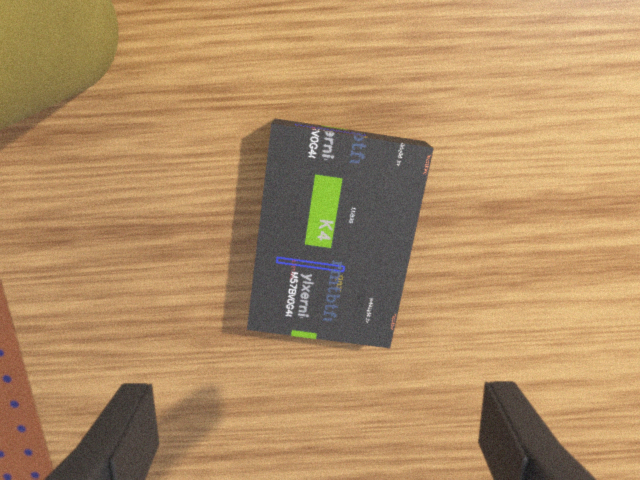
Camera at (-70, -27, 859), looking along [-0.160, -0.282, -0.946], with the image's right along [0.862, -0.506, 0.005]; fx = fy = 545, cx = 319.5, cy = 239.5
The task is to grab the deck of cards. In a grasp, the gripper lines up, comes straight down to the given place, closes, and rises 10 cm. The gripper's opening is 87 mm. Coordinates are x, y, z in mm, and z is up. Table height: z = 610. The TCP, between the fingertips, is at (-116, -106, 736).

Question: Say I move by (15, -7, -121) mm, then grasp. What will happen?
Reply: A finger hits the deck of cards on the way in.

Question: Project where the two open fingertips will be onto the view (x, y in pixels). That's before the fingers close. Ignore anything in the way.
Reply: (261, 252) and (444, 251)

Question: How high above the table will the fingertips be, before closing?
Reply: 5 mm

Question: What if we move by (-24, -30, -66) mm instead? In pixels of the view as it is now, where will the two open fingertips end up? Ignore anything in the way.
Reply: (197, 390) and (412, 389)

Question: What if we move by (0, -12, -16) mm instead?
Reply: (193, 410) and (482, 408)

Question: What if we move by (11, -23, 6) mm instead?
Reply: (233, 475) and (560, 473)

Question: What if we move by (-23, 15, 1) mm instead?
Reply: (50, 414) and (379, 412)

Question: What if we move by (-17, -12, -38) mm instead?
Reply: (166, 391) and (419, 390)

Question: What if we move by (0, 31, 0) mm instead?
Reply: (82, 323) and (428, 321)

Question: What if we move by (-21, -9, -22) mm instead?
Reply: (137, 419) and (411, 418)

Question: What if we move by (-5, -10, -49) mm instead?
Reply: (200, 354) and (441, 353)
